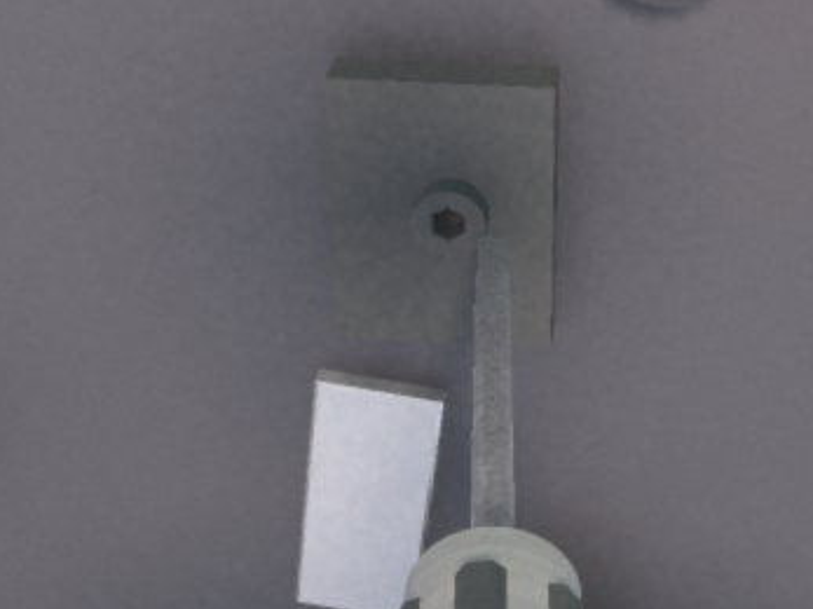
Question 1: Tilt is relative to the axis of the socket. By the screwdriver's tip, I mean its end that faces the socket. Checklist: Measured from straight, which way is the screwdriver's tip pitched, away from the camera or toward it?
The tip is pitched 5° away from the camera.
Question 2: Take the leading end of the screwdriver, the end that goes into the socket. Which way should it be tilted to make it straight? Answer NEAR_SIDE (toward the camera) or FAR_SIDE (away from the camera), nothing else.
NEAR_SIDE
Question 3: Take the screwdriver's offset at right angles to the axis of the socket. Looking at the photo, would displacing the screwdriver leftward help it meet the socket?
Yes
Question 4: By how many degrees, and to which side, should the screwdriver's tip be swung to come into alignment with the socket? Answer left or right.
6 degrees, right
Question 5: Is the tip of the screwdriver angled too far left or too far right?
Too far left
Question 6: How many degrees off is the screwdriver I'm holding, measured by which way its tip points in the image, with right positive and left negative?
-6°
